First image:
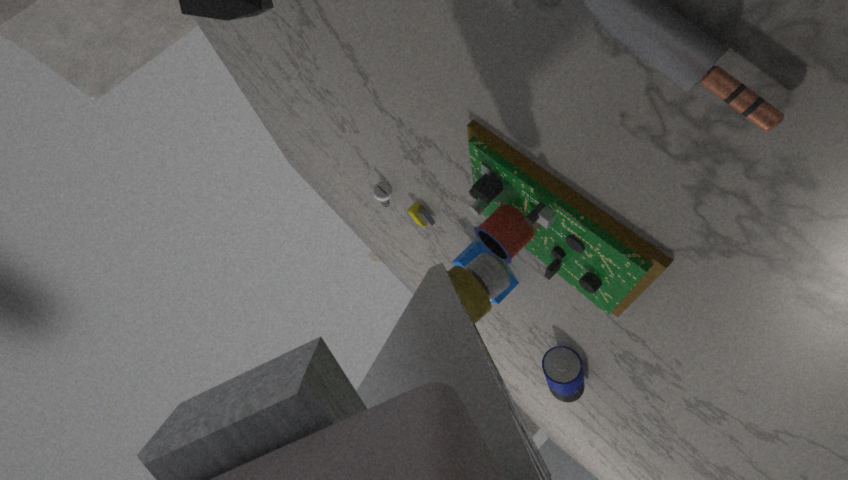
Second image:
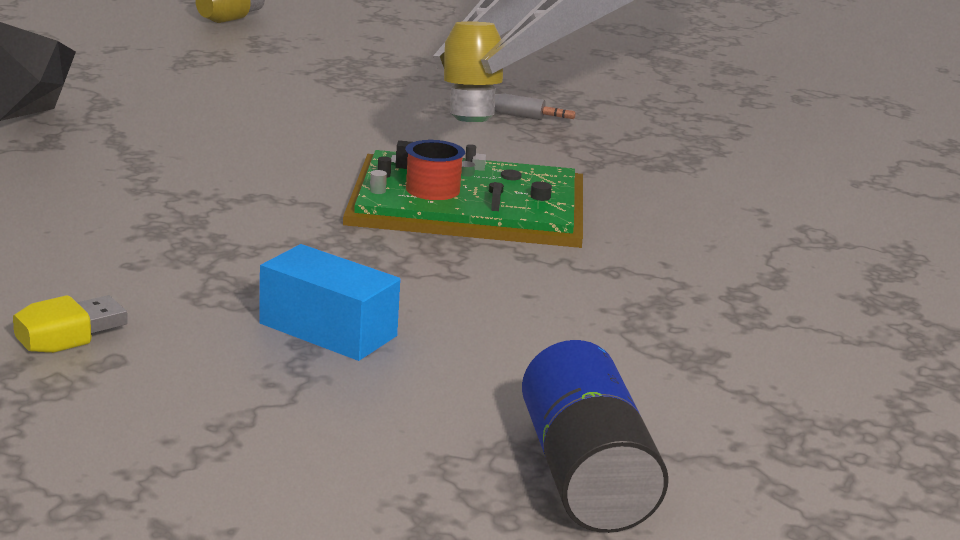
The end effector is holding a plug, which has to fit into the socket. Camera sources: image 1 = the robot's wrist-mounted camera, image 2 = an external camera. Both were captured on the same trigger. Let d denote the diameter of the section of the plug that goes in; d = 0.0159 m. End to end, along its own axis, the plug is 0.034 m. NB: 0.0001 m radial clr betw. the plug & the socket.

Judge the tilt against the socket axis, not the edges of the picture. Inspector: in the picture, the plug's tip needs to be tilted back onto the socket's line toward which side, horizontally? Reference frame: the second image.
Left

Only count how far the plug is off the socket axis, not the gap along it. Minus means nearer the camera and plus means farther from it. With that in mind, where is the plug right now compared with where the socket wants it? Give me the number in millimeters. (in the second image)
+12 mm

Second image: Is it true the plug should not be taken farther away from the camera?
Yes

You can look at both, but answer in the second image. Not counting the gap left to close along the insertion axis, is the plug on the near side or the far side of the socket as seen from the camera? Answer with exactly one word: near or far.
far

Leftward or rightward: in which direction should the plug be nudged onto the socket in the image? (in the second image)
Leftward

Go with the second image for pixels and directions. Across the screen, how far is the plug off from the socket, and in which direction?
12 mm to the right

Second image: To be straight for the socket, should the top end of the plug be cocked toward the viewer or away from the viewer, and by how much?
Toward the viewer, 10°

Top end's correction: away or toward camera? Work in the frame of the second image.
toward
